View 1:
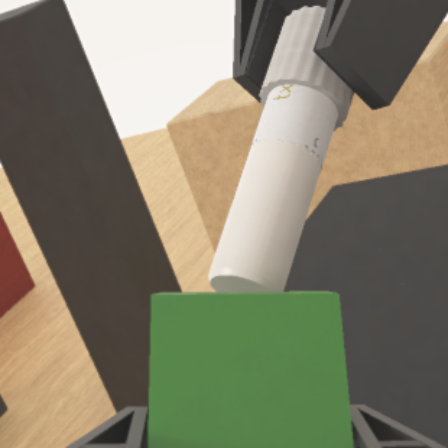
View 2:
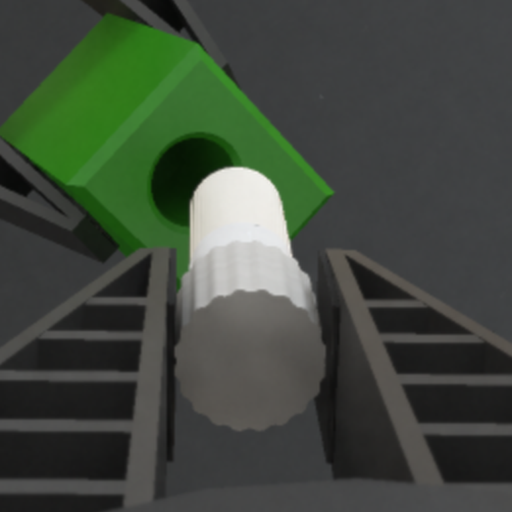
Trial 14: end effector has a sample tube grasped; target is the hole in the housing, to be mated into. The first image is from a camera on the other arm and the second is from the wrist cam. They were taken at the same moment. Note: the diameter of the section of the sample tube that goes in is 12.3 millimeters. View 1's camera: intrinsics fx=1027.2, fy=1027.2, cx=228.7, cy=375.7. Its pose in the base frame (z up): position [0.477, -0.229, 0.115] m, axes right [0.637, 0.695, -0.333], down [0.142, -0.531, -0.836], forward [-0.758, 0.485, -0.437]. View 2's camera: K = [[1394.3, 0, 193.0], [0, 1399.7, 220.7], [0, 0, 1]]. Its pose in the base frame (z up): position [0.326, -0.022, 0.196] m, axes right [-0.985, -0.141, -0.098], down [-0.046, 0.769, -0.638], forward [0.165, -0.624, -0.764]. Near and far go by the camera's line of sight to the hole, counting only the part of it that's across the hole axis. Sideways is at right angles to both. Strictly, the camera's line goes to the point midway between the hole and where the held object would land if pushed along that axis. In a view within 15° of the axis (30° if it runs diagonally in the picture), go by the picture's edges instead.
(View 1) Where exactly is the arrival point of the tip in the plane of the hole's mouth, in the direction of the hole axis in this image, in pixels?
(245, 346)
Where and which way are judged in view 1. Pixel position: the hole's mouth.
(246, 338)
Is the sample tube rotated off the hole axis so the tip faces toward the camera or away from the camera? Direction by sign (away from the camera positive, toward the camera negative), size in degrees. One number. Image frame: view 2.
17
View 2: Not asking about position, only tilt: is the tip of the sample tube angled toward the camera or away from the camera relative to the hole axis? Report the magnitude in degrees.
away, 17 degrees
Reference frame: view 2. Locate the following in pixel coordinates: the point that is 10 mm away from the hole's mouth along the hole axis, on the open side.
(224, 200)
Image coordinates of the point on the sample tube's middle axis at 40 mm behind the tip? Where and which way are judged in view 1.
(309, 86)
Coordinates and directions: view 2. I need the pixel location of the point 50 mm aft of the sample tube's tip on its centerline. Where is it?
(250, 358)
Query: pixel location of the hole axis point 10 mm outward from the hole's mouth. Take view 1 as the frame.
(244, 286)
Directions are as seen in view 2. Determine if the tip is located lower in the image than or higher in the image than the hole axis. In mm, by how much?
lower, 0.3 mm
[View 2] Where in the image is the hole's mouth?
(196, 184)
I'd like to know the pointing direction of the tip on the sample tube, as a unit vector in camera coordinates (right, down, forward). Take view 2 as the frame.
[0.00, -0.31, 0.95]
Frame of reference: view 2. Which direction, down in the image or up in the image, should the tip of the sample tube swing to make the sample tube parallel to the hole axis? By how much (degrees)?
down, 14 degrees
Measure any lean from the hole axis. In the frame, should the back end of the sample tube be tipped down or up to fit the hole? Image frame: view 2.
up
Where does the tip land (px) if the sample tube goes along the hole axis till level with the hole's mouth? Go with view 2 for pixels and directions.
(206, 192)
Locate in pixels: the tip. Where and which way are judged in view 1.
(243, 291)
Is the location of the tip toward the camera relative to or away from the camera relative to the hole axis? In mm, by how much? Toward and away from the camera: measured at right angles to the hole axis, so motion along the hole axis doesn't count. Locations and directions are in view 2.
away, 2.0 mm
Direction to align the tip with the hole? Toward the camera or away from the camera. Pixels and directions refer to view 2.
toward
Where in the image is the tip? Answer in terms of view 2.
(235, 209)
